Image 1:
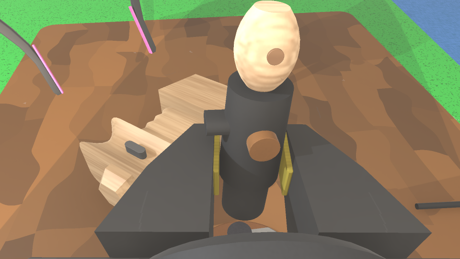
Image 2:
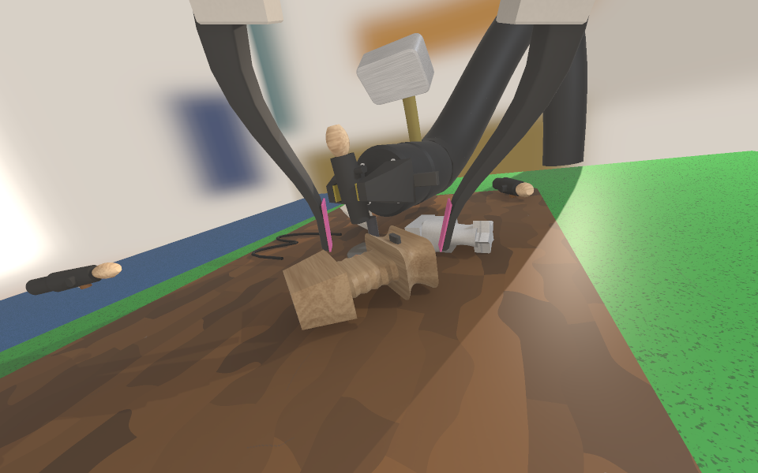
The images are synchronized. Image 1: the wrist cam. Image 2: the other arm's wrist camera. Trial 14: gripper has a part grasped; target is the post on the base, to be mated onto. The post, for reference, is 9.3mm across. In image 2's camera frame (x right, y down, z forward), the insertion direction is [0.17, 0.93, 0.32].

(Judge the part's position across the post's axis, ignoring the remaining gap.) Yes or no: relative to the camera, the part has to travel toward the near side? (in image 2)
No
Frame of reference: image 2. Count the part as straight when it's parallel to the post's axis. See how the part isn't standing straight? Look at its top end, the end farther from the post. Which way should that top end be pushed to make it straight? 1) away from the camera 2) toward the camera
1
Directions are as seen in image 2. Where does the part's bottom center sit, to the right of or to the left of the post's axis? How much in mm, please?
9 mm left
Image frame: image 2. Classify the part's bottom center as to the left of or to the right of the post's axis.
Left
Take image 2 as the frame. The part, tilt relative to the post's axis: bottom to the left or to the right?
Right
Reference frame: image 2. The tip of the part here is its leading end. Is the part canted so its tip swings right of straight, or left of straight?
Right
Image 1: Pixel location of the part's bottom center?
(243, 202)
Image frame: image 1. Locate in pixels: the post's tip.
(239, 232)
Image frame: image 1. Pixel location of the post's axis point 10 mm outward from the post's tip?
(240, 218)
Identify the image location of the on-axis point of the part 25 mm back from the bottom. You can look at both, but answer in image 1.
(249, 157)
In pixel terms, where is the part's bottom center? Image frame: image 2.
(361, 220)
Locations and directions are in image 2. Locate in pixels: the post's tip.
(370, 217)
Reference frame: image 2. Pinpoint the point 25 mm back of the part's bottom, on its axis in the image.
(352, 192)
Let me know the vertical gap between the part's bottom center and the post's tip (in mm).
1
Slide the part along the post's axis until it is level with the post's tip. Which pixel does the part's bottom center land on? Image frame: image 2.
(361, 221)
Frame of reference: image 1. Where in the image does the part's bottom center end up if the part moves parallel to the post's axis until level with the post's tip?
(242, 204)
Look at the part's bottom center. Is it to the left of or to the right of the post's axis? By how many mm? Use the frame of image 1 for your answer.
0 mm
